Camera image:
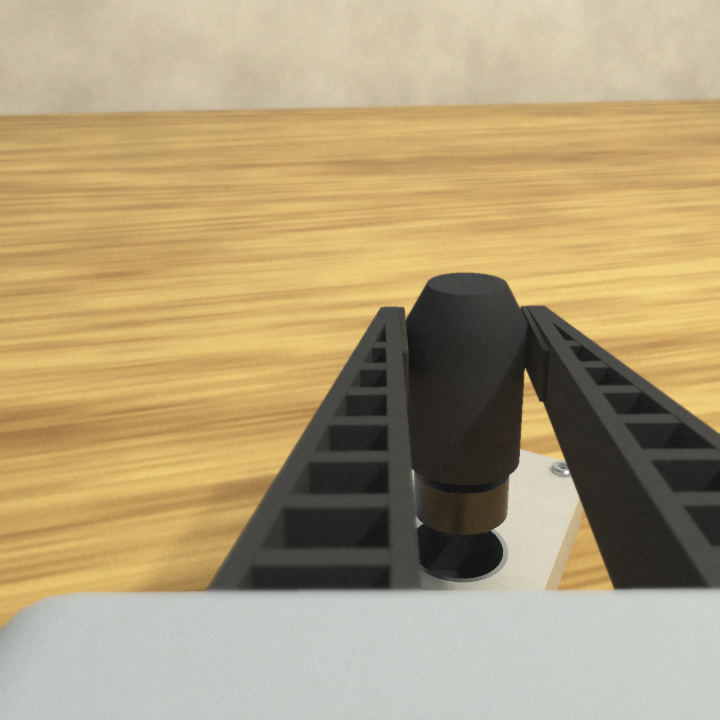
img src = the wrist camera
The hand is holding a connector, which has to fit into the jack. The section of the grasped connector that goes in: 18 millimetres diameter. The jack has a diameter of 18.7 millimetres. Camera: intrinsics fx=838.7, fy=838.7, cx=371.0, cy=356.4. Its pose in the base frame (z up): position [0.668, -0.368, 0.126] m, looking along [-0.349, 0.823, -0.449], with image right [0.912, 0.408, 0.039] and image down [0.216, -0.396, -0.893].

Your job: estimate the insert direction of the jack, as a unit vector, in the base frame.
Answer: [0.00, 0.00, -1.00]

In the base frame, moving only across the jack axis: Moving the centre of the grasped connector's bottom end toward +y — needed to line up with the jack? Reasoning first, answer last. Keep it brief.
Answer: Move to the right ≈ -0.2 mm, along [0.97, 0.26, 0.00]
Move further from the camera ≈ 1.5 mm, along [-0.26, 0.97, 0.00]
y: -0.2 × 0.26 + 1.5 × 0.97 = 1.4 mm
=> Yes

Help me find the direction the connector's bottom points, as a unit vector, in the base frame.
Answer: [0.08, -0.06, -0.99]

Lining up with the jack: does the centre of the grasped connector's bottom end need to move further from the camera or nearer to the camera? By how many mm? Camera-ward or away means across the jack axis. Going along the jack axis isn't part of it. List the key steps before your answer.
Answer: Bottom at [460, 520], jack at [456, 546]
Gap along the axis ≈ 7.6 mm
Pushed straight in, it lands at [456, 551]
Its miss has a component of 4.8 px nearer to the camera
Scale that way ≈ 3.25 px/mm
Offset = 4.8 / 3.25 = 1.5 mm
=> Further, 1.5 mm

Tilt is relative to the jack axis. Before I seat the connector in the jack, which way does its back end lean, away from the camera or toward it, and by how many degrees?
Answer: Away from the camera, by 5 degrees.

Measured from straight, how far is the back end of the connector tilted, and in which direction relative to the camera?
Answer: 5°, away from the camera

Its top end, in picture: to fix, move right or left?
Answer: right

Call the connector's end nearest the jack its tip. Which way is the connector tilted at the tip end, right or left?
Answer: Right

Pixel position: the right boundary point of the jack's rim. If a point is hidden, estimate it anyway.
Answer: [503, 553]

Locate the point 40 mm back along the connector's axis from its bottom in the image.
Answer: [465, 325]

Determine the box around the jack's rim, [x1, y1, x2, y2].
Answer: [409, 517, 502, 578]

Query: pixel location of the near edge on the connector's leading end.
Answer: [457, 538]

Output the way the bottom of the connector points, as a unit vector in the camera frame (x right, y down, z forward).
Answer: [0.01, 0.93, 0.37]

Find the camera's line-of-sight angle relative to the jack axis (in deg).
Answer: 51°
